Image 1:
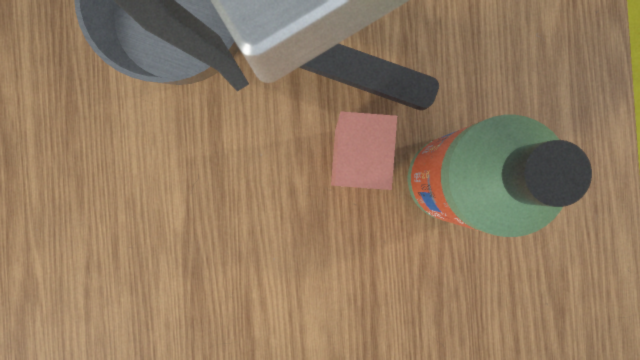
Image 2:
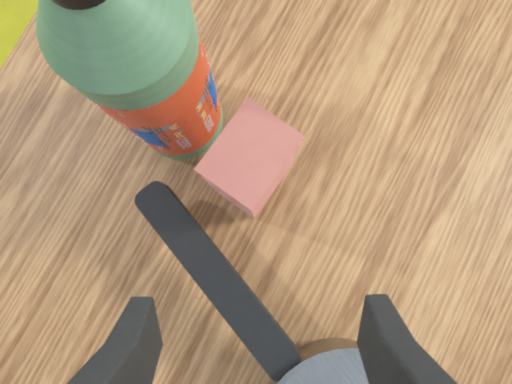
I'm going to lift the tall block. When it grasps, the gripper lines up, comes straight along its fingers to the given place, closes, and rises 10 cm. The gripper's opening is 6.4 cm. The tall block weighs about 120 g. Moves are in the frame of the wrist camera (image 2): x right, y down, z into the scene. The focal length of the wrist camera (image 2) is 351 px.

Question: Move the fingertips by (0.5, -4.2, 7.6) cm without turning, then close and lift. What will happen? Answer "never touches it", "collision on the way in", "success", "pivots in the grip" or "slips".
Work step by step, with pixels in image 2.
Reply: Open fingertips: (207, 190) and (328, 189)
Their height above the table: 7.4 cm
Way in: a finger hits the tall block at (203, 177).
Answer: collision on the way in

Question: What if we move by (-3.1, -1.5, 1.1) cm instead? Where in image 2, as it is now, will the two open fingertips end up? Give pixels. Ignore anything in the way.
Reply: (77, 267) and (261, 266)

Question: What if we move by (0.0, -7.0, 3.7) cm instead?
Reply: (183, 125) and (334, 123)

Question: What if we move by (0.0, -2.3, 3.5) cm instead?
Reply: (181, 236) and (335, 235)
